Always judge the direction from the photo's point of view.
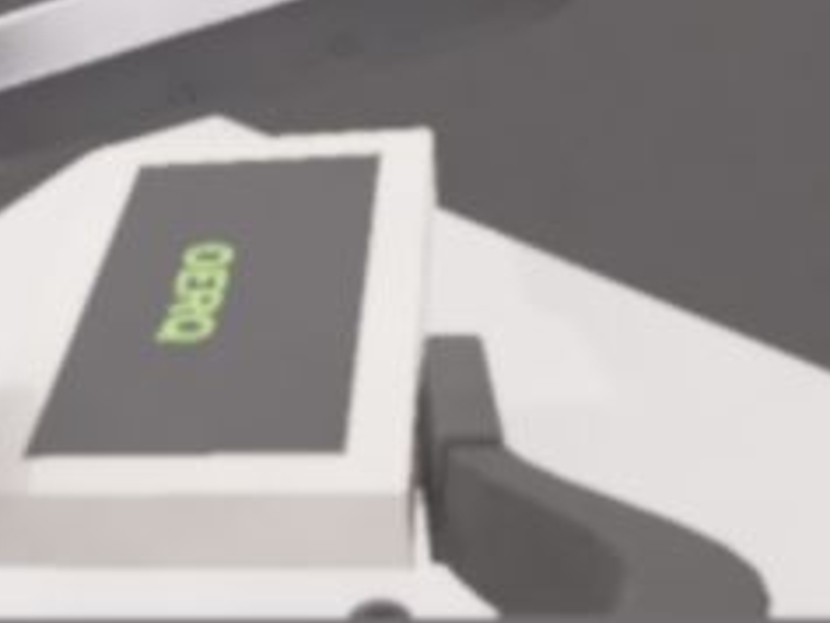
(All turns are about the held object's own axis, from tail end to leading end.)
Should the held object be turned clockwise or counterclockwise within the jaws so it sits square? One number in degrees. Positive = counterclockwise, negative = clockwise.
-7
